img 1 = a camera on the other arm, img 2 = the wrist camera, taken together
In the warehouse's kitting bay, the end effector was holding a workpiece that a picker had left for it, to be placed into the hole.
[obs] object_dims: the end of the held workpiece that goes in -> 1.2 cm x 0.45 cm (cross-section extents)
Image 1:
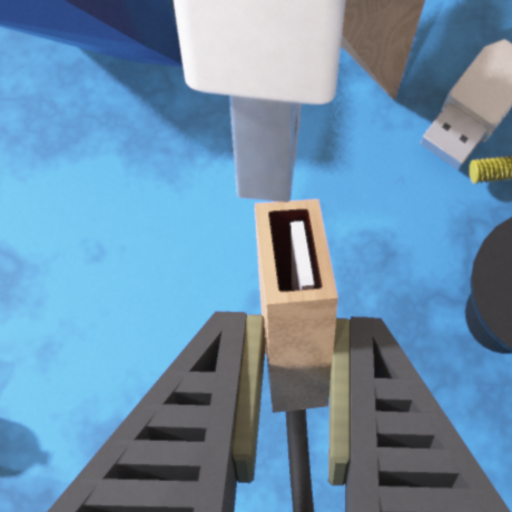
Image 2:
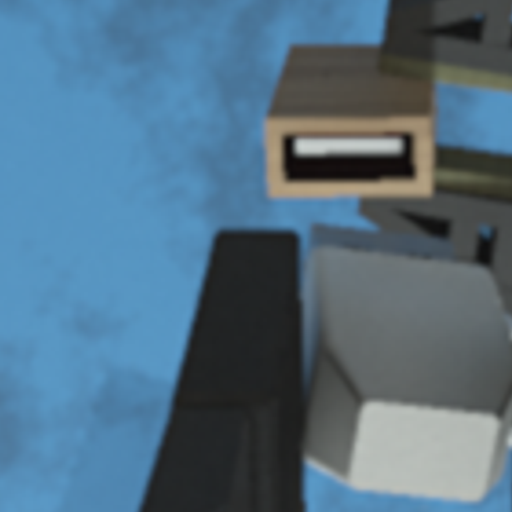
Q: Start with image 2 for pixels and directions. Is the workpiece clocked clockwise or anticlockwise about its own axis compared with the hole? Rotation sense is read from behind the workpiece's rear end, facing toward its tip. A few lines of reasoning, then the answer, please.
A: Across its tip, its midline runs from (306, 245) to (447, 263)
Matched to the hole, that would run from (305, 259) to (448, 250)
So it's rolled about 12° clockwise
Answer: Clockwise

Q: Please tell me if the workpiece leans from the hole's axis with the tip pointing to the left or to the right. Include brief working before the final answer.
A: Tip at (377, 255)
30 mm back along its center line: (415, 417)
If it were straight, that would be at (353, 423)
The difference has a component of 59.5 px to the right
At about 14.51 px/mm, that's 59.5 / 14.51 = 4.1 mm
Its rear end leans asin(4.1 / 30) = 8° that way, so its tip points to the left
Answer: Left

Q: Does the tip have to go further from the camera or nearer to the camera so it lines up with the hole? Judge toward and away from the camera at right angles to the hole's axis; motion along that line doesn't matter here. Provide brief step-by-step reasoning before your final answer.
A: Image 2: tip at (377, 255), hole at (348, 157)
Image 1: tip at (270, 148), hole at (294, 248)
Let g be the gap along the axis, d the offset away from image 2's camera, and s the offset to the right in image 2
s ≈ 3.9 mm
In image 2 it looks 7.5 mm out along the axis: 0.35 g + 0.94 d - 0.03 s = 7.5
In image 1 it looks 8.8 mm out along the axis: 0.67 g + 0.05 d - 0.74 s = 8.8
Solving: g = 17.3 mm, d = 1.7 mm
Answer: Nearer

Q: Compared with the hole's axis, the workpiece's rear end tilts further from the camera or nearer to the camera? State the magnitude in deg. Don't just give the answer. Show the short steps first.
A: Tip at (377, 255)
30 mm back along its center line: (415, 417)
If it were straight, that would be at (353, 423)
The difference has a component of 14.3 px nearer to the camera
At about 12.94 px/mm, that's 14.3 / 12.94 = 1.1 mm
Its rear end leans asin(1.1 / 30) = 2° that way, so its tip points further from the camera
Answer: 2° nearer

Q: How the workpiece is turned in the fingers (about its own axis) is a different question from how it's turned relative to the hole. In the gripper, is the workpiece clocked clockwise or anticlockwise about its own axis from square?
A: Clockwise
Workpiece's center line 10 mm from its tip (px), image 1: (270, 54)
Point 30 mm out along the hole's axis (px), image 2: (322, 290)
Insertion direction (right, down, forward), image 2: [0.02, -0.35, 0.94]
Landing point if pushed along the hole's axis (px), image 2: (387, 182)
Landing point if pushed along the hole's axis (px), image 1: (275, 273)
